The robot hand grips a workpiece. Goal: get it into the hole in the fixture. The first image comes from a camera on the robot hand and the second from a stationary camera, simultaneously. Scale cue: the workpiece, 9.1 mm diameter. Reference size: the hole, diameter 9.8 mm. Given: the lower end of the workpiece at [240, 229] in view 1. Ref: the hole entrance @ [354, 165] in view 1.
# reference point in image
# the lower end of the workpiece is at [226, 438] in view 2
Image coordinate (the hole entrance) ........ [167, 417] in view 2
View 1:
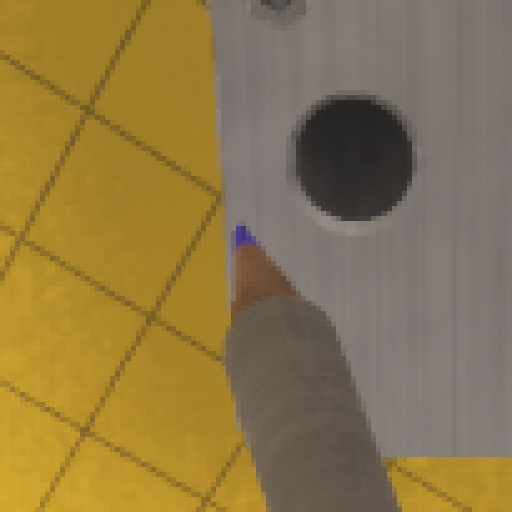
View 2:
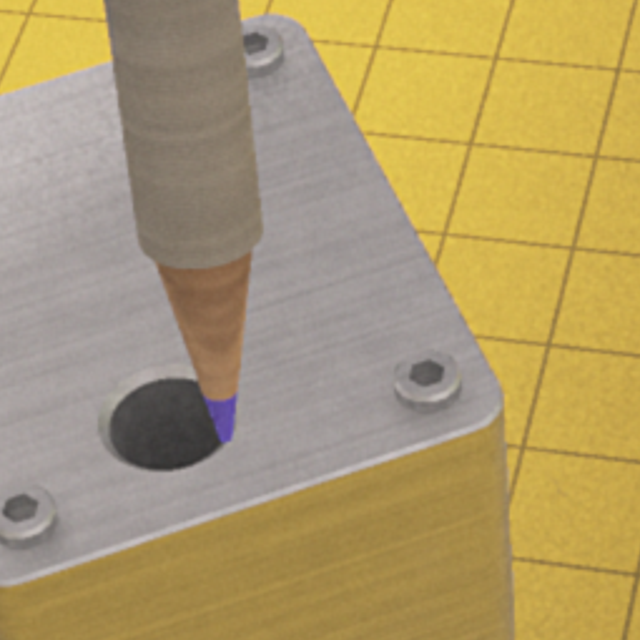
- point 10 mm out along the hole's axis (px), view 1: [354, 217]
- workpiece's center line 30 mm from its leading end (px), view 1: [308, 433]
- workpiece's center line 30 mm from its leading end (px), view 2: [183, 94]
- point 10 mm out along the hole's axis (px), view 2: [150, 332]
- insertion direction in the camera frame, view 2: [0.09, 0.59, 0.80]
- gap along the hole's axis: 6.2 mm
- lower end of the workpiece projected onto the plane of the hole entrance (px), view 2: [235, 490]
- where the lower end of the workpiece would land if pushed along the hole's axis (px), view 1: [242, 197]
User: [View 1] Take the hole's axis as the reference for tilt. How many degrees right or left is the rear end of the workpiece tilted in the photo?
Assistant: 11° right.
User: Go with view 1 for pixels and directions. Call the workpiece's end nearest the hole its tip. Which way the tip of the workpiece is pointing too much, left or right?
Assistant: It points too much to the left.
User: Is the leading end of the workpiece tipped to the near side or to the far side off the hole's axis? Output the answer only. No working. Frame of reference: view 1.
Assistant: near side
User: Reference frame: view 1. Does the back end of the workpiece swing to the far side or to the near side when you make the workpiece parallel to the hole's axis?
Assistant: near side
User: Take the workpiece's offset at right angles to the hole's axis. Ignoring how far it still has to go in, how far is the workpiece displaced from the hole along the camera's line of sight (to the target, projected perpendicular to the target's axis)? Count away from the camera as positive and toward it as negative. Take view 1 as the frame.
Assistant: +3.3 mm
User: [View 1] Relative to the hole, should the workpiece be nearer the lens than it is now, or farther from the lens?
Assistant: Nearer
